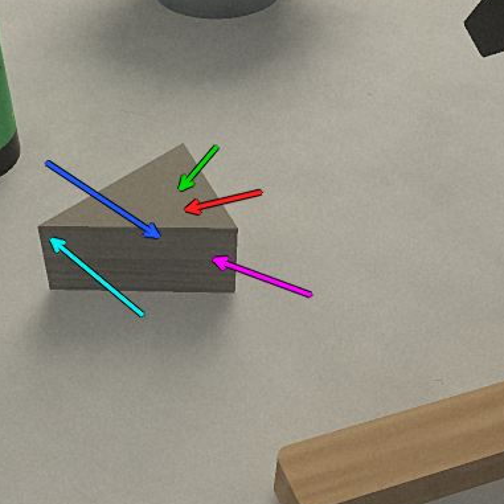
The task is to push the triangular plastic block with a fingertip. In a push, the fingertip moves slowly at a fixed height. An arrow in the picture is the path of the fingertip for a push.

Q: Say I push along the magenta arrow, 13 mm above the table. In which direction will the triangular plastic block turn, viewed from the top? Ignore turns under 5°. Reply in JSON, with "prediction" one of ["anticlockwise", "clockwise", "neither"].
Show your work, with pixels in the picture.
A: The push goes from (309, 294) to (215, 259).
In the picture, it goes mostly left.
The center of mass is at (155, 230). Projected to the push's height, it's at (155, 238).
The push's line passes through the center of mass.
Pushing left, through the center of mass, slides it with almost no turn.
Answer: {"prediction": "neither"}
